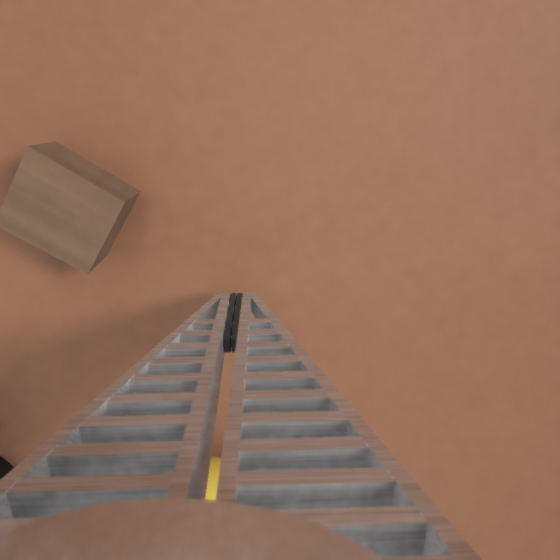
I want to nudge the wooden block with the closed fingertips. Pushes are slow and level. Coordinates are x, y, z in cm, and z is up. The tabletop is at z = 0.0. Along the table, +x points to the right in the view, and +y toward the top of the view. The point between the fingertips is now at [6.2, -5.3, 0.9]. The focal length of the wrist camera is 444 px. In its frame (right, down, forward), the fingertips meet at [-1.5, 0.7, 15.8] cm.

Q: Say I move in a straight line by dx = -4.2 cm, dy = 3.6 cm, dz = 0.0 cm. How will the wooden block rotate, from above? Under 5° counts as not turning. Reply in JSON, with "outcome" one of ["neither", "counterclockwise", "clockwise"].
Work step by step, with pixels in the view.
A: The push goes from [236, 298] to [103, 199].
In the view, it goes mostly left.
The center of mass is at [71, 207].
The push's line passes above the center of mass.
Pushing left, above the center of mass, turns it counterclockwise.
Answer: {"outcome": "counterclockwise"}

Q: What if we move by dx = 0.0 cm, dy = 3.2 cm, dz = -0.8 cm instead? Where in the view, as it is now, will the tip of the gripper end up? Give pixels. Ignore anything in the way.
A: [234, 204]

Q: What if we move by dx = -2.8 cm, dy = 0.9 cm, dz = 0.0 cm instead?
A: [153, 277]
